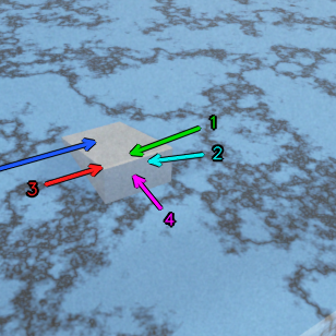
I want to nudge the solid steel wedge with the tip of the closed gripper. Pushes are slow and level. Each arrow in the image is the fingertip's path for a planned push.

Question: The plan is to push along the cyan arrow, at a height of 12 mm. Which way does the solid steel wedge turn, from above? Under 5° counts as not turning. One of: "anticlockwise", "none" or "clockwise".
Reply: clockwise
